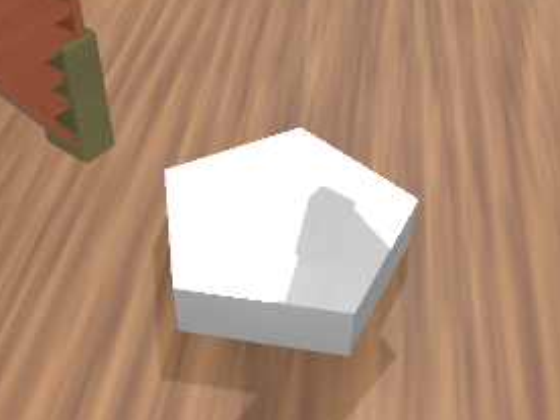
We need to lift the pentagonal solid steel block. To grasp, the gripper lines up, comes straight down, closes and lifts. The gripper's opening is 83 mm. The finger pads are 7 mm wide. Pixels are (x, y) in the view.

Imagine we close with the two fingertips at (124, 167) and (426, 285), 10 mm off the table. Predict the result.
It's held firmly, and lifts cleanly.
